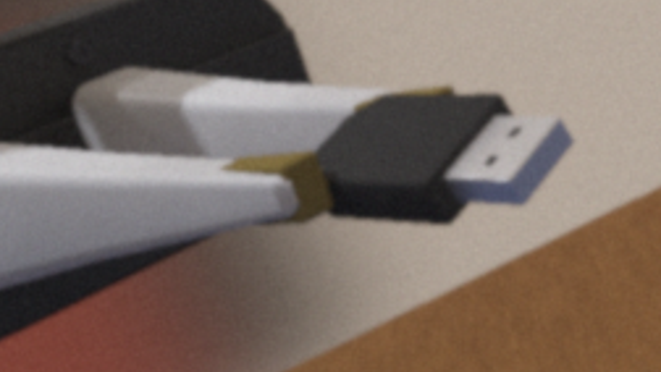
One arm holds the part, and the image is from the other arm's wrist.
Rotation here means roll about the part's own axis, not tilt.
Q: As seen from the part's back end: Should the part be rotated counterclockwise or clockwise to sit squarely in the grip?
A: Counterclockwise
